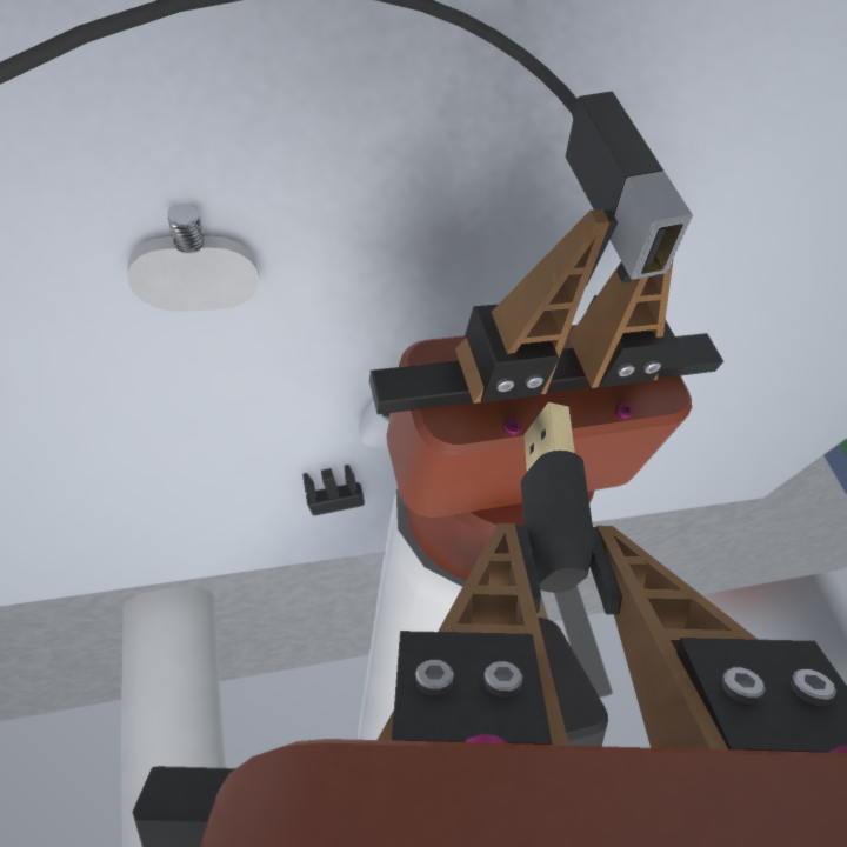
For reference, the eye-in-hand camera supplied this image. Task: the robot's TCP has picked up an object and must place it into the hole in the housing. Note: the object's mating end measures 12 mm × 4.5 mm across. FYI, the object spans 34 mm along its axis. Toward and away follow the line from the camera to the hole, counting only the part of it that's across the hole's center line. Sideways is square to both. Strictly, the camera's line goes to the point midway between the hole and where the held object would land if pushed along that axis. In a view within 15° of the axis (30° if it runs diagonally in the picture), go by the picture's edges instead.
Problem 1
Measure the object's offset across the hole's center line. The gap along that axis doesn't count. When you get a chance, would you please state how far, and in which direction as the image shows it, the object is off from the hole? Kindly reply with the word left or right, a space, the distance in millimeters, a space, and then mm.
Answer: left 34 mm
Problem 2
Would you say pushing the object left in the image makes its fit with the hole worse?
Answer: Yes
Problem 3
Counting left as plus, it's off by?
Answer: 34 mm
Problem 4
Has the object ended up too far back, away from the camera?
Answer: Yes
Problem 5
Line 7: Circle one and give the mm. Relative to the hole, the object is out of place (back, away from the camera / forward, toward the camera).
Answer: Back, away from the camera, 4 mm
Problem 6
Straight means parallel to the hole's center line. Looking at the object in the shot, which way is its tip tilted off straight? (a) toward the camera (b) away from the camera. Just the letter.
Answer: b
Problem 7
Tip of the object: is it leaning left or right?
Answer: Right.
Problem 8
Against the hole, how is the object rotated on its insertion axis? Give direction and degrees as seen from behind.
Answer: Clockwise 18°
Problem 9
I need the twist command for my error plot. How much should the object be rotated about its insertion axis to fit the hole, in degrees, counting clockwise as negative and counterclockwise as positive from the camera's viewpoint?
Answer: 18°
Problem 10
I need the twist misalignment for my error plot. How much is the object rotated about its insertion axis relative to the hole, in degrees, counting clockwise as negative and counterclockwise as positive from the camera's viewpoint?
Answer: -18°
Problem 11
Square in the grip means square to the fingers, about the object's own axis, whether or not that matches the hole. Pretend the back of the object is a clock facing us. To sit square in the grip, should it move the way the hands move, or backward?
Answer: It should move backward, 17°.
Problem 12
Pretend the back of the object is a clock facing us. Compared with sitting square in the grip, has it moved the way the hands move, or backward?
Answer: It has moved the way the hands move, 17°.
